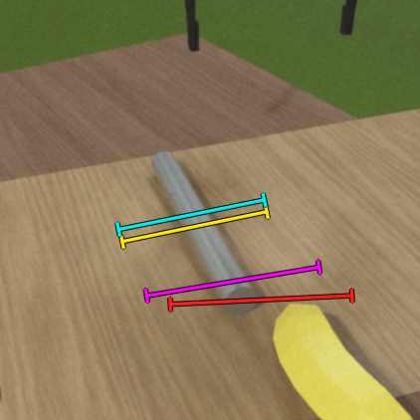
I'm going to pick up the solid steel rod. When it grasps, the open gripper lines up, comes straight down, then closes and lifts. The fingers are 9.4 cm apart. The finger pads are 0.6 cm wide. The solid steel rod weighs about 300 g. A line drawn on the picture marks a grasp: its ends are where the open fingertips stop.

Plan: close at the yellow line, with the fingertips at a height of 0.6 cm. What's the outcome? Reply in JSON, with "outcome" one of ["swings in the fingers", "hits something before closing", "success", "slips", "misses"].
{"outcome": "success"}
